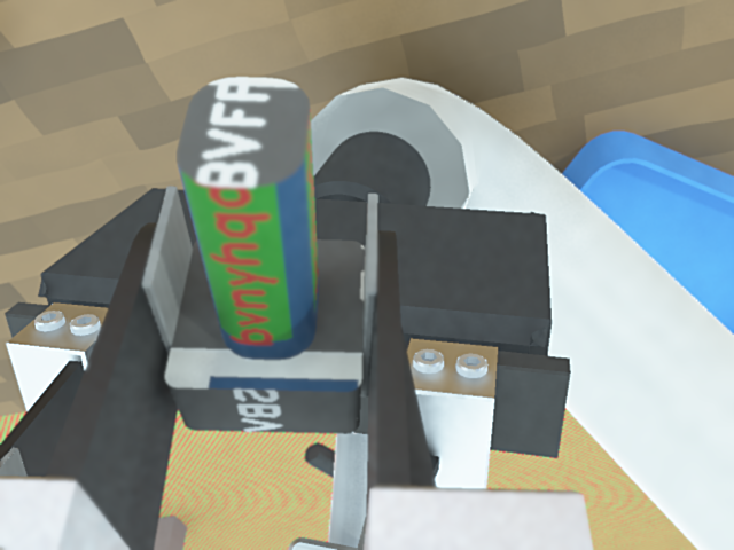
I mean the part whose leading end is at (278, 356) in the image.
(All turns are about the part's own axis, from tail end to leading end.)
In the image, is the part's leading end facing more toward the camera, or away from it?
Away
